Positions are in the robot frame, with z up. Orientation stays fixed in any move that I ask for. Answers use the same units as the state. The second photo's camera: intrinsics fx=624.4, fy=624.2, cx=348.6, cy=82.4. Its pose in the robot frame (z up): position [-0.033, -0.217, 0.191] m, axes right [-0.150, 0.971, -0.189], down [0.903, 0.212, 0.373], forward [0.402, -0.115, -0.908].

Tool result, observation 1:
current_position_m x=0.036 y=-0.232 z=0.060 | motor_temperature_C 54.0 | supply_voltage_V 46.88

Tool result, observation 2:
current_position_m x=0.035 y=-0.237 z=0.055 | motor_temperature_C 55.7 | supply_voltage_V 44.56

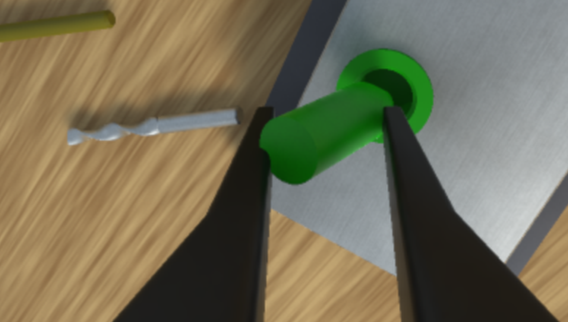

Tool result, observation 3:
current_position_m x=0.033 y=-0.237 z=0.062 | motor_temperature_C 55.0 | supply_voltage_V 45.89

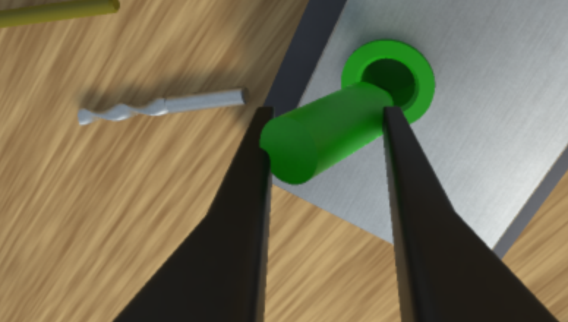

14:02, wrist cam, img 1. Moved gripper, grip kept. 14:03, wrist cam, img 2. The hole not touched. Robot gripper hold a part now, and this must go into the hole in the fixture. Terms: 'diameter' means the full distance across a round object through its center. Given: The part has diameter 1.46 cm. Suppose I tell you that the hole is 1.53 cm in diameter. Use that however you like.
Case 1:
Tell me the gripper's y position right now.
-0.237 m

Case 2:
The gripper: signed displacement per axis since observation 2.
x=-0.002 y=0.000 z=0.007

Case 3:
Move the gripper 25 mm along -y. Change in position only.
x=0.000 y=-0.025 z=0.000
